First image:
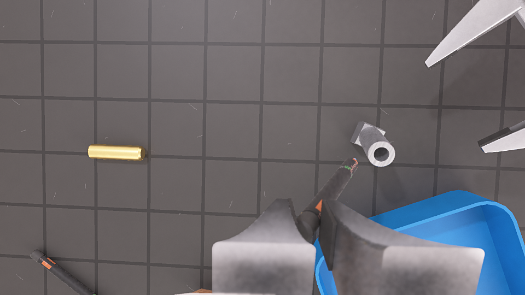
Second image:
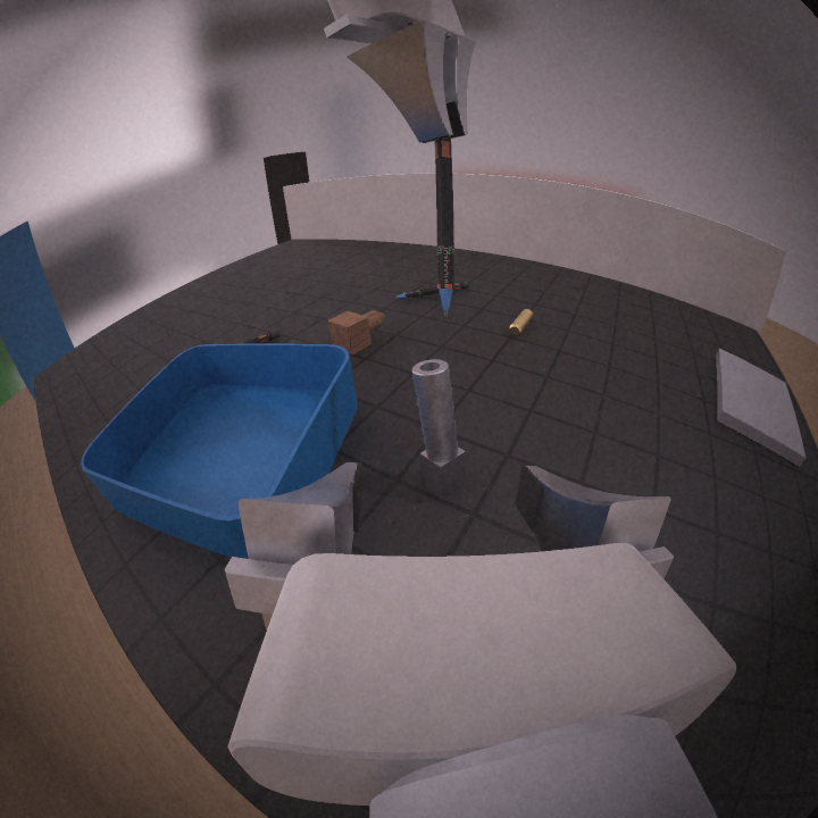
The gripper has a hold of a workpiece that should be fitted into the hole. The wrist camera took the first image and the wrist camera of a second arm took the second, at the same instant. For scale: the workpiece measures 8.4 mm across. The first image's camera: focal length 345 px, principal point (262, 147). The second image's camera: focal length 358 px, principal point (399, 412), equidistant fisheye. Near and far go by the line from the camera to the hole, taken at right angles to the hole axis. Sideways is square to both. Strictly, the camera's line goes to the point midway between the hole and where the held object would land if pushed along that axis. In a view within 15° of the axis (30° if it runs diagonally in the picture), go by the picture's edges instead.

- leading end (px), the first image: (355, 158)
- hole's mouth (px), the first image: (381, 154)
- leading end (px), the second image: (445, 317)
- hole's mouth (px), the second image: (429, 366)
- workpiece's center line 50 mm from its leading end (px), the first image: (337, 183)
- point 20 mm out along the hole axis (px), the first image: (387, 163)
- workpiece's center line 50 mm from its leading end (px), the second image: (445, 219)
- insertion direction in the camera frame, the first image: [0.15, -0.25, 0.96]
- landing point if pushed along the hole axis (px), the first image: (352, 150)
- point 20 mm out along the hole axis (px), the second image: (423, 327)

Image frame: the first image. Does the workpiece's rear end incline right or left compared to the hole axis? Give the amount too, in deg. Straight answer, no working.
left, 14 deg
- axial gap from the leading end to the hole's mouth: 18.9 mm

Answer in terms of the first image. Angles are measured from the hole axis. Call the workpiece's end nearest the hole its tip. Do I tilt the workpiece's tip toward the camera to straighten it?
Yes.
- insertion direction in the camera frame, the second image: [0.18, 0.85, 0.50]

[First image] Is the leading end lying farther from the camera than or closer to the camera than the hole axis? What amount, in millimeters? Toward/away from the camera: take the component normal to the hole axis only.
closer, 11.0 mm

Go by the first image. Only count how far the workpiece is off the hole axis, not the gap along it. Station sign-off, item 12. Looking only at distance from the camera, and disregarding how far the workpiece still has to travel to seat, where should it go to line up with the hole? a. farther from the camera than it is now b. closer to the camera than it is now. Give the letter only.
a
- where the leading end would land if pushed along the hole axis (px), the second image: (450, 351)

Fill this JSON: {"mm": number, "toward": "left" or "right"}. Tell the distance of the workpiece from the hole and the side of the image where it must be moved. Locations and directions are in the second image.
{"mm": 11.3, "toward": "left"}

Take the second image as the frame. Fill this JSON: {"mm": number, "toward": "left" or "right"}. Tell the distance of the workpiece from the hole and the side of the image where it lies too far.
{"mm": 11.3, "toward": "right"}

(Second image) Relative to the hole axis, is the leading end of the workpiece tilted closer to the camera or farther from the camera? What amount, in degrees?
closer, 14 deg
